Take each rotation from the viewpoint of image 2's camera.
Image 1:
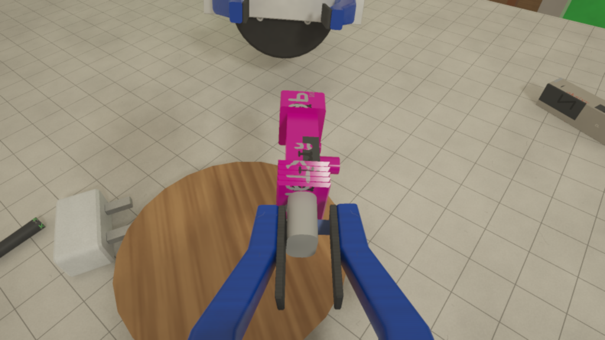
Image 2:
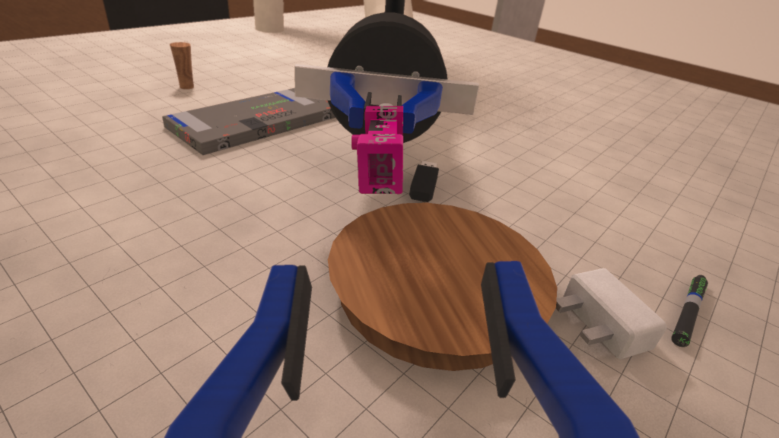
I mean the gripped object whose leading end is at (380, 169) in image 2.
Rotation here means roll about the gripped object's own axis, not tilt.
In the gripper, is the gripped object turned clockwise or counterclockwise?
Counterclockwise
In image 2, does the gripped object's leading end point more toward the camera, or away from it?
Toward
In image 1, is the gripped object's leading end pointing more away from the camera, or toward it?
Away
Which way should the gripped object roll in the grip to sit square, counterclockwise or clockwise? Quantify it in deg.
5.9 deg clockwise
